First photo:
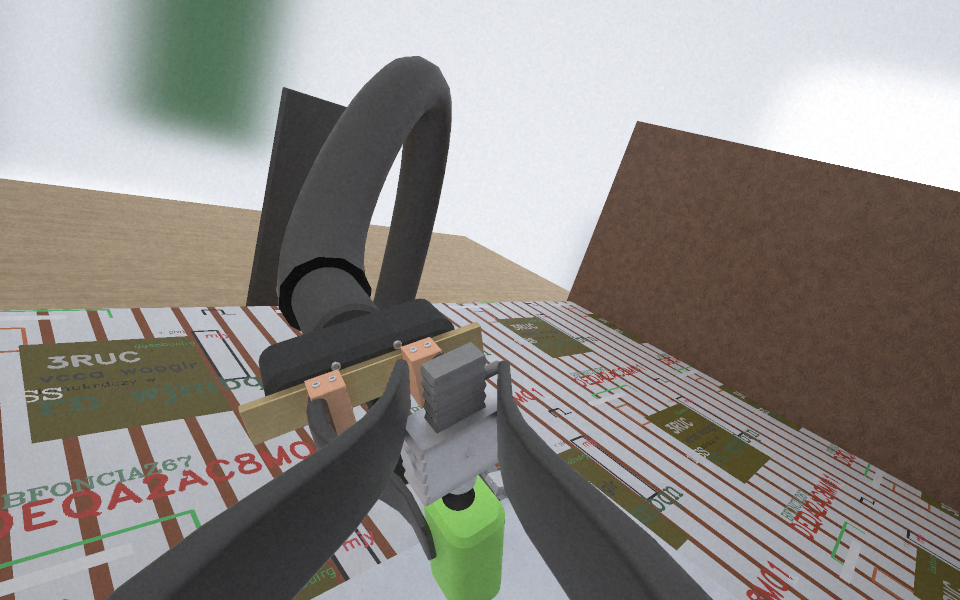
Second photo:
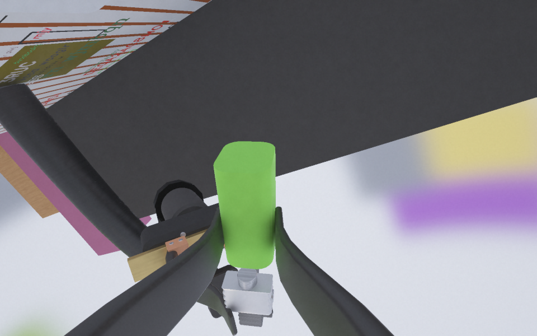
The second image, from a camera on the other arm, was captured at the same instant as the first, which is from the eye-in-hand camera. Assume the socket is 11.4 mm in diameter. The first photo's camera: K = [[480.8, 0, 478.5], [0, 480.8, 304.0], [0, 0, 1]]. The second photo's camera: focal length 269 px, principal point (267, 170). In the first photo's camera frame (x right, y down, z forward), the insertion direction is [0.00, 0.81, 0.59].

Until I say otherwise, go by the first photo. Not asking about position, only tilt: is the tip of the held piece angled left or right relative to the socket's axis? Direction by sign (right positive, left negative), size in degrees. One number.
-0.1
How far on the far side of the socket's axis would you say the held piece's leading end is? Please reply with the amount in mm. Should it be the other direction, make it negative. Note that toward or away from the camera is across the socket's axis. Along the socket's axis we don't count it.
-11.1
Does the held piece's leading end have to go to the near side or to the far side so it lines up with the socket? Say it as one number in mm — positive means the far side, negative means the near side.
11.1
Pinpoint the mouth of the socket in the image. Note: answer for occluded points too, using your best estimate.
(458, 495)
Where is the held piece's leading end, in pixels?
(457, 477)
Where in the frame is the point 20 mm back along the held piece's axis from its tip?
(456, 432)
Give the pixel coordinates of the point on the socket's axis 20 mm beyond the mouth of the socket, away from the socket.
(457, 459)
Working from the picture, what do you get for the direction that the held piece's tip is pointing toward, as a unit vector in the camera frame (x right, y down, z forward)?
[0.00, 0.81, 0.59]
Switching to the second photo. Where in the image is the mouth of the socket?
(251, 253)
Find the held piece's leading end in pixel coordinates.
(247, 273)
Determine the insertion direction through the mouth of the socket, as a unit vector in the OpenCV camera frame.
[-0.02, -0.86, -0.50]
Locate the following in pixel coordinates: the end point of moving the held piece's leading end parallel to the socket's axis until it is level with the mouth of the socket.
(243, 238)
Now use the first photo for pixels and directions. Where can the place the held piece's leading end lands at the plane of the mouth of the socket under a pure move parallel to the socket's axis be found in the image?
(459, 526)
